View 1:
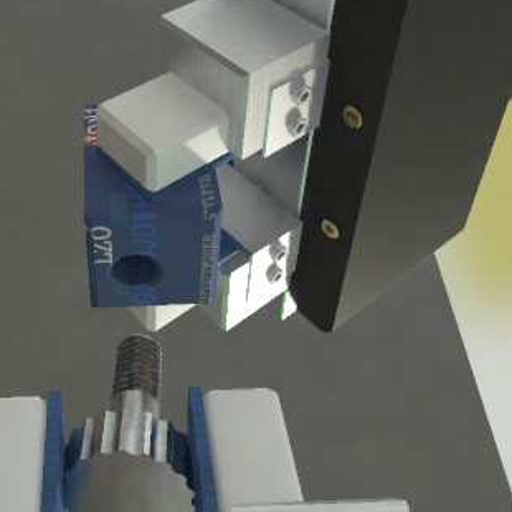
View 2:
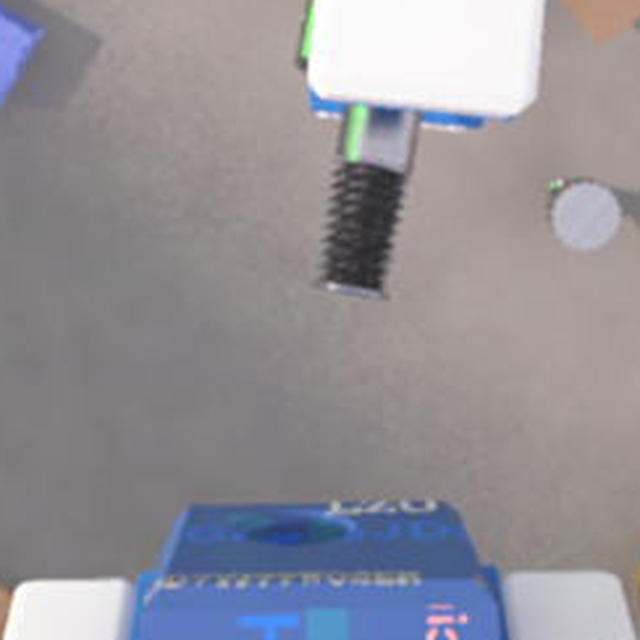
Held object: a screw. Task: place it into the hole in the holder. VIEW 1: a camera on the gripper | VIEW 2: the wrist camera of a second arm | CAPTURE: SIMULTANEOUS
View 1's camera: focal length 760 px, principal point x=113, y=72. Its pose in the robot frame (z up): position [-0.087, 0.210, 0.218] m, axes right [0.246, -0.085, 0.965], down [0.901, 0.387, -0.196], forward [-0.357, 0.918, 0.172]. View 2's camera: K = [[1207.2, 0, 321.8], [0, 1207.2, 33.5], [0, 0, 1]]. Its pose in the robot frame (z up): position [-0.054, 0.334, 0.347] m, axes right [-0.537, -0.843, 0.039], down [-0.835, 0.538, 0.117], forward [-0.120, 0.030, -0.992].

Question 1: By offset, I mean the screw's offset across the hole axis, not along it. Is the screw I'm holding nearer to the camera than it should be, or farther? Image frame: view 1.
It's nearer than it should be.
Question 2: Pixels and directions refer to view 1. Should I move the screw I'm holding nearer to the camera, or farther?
I should move it farther.
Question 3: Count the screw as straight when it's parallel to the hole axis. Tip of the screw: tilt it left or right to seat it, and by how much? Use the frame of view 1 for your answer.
Left by 6°
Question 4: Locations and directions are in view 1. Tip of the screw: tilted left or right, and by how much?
Right by 6°
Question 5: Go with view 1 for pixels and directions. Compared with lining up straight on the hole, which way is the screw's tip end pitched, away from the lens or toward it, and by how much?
Away from the lens, 12°
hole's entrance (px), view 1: x=135, y=273
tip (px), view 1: x=139, y=350
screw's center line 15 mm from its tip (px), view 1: x=133, y=422
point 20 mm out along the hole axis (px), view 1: x=140, y=363
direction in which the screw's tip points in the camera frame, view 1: [0.10, -0.41, 0.91]
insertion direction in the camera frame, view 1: [-0.03, -0.59, 0.81]
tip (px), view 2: x=350, y=294
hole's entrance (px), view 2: x=294, y=526
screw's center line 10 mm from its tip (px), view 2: x=368, y=190
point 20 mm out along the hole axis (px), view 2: x=291, y=307
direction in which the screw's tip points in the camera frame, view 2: [-0.19, 0.96, -0.23]
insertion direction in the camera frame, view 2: [0.01, 0.99, -0.11]
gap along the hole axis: 21.1 mm
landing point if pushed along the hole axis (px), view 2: x=354, y=525
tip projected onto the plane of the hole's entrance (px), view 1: x=134, y=254
